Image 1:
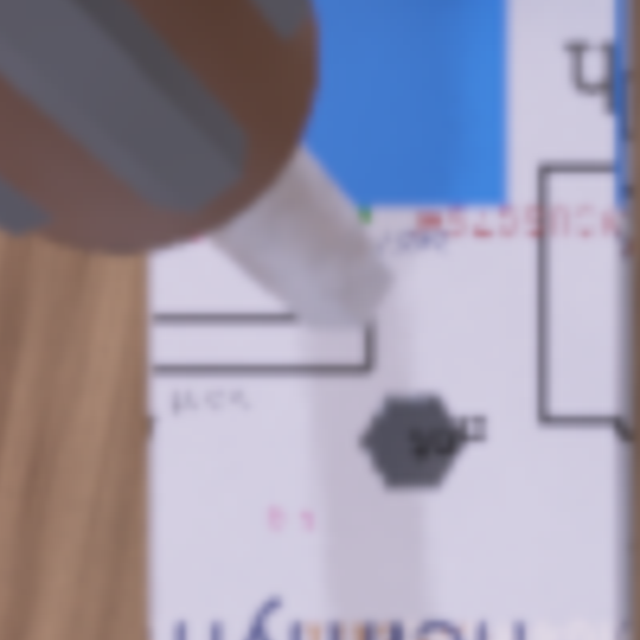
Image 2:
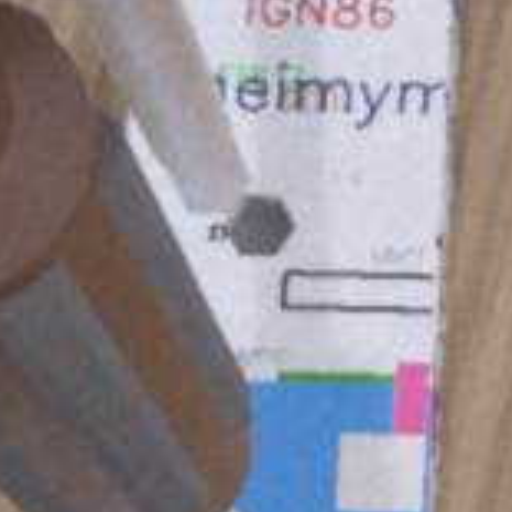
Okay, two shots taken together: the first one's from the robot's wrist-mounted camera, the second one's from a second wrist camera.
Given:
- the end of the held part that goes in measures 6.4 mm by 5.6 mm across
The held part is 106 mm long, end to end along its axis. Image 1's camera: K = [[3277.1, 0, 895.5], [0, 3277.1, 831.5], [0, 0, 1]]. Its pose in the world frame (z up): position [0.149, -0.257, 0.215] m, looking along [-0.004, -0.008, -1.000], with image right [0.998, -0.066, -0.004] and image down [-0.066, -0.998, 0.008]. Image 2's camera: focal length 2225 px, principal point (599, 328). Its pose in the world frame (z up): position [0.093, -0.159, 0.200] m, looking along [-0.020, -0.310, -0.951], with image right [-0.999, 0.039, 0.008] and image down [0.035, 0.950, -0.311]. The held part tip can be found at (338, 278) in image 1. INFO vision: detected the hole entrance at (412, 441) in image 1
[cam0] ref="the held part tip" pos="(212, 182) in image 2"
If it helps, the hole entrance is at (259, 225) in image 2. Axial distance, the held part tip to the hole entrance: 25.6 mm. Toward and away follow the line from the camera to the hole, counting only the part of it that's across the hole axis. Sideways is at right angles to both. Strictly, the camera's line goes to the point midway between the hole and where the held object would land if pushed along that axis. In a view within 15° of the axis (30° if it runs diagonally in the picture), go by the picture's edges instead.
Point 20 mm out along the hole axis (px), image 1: (359, 402)
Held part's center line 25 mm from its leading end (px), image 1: (248, 186)
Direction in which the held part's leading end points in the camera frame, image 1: [0.00, 0.01, 1.00]
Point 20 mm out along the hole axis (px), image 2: (226, 139)
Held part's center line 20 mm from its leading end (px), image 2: (166, 80)
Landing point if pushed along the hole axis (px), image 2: (256, 289)
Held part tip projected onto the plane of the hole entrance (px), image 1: (409, 344)
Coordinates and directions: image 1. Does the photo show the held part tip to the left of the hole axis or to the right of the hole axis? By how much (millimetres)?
0 mm
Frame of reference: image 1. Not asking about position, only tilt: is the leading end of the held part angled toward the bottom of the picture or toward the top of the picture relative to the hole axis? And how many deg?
Down, 1°
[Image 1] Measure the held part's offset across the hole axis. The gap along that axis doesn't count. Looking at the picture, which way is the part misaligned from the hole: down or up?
Up
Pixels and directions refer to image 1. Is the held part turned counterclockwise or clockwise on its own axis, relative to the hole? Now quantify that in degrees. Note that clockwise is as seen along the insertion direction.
0°
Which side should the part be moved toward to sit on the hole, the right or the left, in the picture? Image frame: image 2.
right
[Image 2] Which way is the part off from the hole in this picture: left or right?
left
